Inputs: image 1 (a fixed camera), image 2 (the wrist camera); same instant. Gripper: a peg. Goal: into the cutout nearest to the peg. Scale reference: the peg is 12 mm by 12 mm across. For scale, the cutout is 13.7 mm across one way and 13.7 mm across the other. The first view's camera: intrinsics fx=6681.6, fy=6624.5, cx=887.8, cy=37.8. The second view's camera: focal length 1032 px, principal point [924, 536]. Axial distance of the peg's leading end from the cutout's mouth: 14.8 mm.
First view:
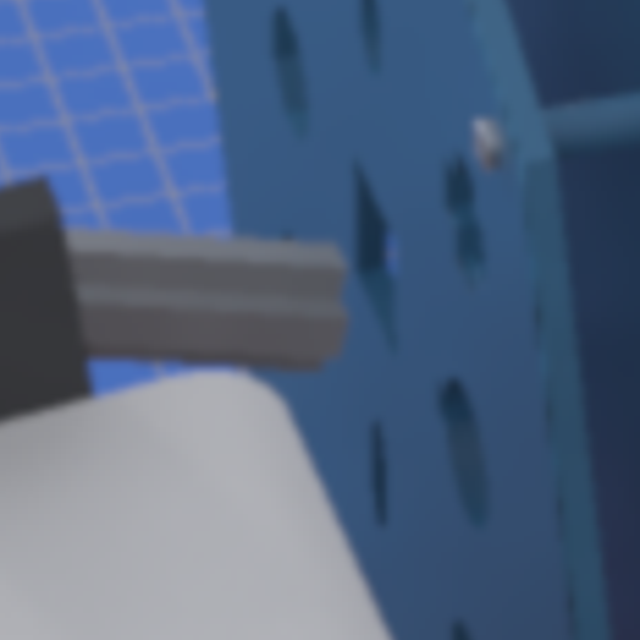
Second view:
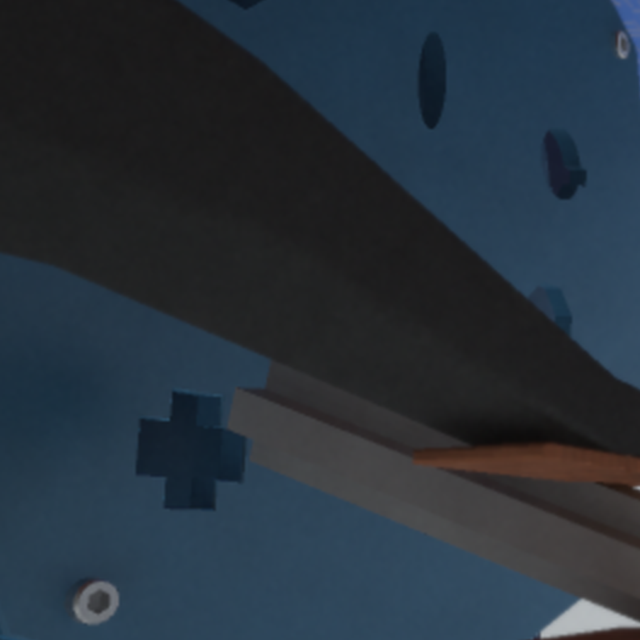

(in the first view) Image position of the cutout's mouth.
[464, 220]

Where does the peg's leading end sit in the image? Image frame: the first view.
[328, 308]

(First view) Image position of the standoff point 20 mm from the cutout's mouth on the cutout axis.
[267, 255]

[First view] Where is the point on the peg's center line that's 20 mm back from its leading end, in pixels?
[132, 296]

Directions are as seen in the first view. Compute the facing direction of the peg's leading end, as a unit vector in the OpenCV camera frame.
[0.91, 0.07, 0.41]

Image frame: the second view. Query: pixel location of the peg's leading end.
[277, 409]

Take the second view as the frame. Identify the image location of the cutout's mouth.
[194, 450]

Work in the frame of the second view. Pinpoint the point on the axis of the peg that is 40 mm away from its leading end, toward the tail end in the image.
[582, 531]

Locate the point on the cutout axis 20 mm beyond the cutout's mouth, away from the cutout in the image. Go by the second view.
[336, 461]

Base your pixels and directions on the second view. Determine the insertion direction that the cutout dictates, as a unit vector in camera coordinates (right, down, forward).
[-0.97, -0.08, 0.22]

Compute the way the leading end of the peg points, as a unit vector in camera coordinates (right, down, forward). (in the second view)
[-0.92, -0.34, 0.19]

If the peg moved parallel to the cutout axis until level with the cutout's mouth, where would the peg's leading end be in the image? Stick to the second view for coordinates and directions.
[171, 402]

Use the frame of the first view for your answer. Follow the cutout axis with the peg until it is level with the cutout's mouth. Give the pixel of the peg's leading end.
[474, 282]

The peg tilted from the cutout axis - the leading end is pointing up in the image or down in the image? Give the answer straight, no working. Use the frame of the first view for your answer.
Down

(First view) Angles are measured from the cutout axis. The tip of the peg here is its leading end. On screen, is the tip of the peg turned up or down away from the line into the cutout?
down

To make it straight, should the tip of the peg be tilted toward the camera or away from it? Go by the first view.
The tip should be tilted 9° toward the camera.

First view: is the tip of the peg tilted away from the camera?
yes

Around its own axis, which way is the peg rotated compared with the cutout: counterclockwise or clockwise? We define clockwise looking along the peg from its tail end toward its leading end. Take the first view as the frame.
Counterclockwise

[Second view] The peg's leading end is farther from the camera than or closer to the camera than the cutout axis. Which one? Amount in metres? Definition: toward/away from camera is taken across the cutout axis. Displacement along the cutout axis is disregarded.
Closer, 0.003 m

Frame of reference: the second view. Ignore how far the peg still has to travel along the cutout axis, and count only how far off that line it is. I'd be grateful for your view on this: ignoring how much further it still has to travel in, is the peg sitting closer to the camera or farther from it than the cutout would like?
closer
